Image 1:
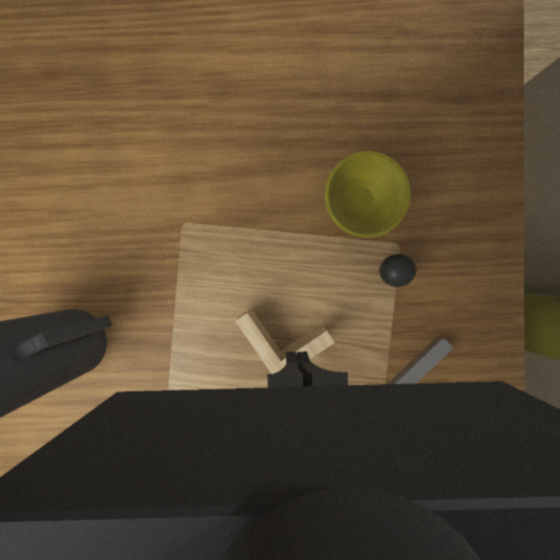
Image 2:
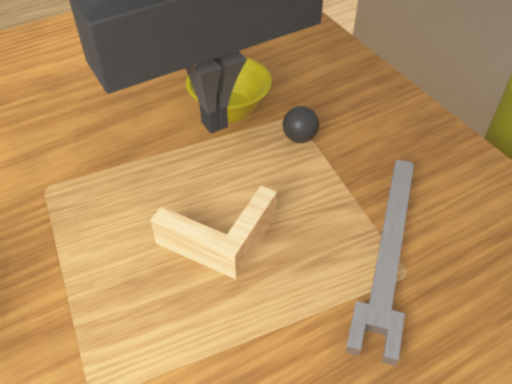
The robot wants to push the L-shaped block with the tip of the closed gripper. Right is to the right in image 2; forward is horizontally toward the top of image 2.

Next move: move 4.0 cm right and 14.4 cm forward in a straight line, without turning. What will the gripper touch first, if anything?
Nothing
